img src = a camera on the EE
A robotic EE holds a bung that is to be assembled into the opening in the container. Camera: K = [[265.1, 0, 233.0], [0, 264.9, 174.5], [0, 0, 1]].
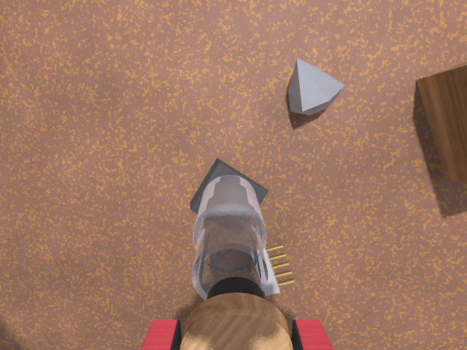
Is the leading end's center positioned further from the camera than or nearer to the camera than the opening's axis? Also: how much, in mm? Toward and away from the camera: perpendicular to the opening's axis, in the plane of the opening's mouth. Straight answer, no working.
6.9 mm further
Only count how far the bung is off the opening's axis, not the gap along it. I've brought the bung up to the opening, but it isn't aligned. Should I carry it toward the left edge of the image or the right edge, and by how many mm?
The left edge, 2.3 mm
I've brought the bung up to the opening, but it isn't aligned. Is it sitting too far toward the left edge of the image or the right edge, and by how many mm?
The right edge, 2.3 mm
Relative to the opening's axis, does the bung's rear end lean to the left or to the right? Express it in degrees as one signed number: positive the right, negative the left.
-1.1
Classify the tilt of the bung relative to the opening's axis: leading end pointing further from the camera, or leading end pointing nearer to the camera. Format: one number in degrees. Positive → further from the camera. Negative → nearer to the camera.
-1.5
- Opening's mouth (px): (230, 276)
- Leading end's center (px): (235, 301)
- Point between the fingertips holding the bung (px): (236, 343)
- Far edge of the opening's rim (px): (230, 302)
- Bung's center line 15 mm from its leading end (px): (236, 331)
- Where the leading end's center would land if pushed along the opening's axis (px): (235, 289)
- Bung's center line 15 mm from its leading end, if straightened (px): (236, 330)
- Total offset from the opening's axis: 7.3 mm
